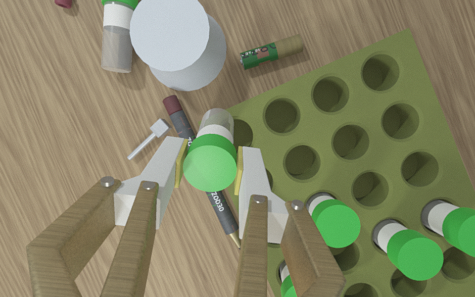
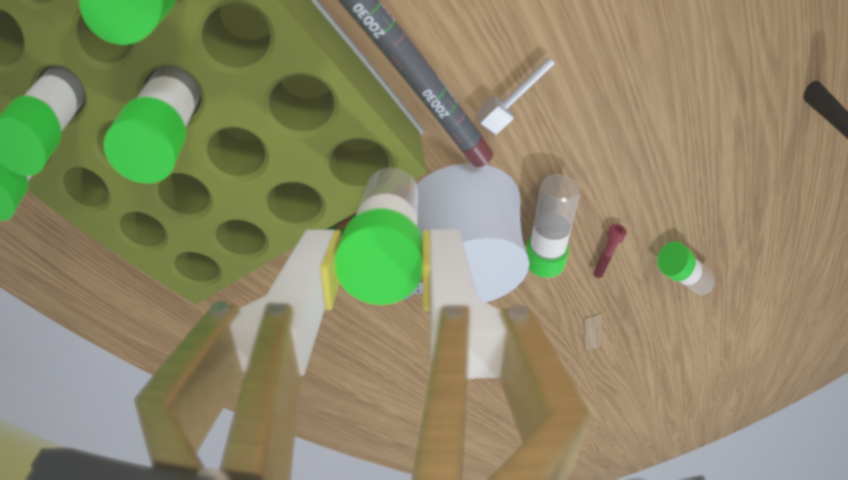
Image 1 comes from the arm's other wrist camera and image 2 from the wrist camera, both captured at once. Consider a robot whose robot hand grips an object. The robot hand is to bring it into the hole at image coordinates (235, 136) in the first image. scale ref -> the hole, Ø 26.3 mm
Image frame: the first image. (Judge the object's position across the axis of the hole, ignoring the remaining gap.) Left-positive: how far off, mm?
12 mm
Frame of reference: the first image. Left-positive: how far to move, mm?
-12 mm
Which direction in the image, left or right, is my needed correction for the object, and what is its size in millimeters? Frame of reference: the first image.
Right, 12 mm
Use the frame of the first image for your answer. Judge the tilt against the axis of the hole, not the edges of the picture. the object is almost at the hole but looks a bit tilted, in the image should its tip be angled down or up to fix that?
its tip should be angled down.
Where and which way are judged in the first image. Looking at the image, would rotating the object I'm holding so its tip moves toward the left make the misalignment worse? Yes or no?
Yes
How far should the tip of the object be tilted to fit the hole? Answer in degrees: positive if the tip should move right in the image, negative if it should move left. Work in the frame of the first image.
+2.7°
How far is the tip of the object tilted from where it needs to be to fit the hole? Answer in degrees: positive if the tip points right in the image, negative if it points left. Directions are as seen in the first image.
-2.7°
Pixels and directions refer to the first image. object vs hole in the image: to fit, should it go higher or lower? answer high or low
low
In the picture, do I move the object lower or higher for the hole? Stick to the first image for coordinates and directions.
Move it lower in the picture.
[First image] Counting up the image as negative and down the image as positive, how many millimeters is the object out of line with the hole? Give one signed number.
-10 mm
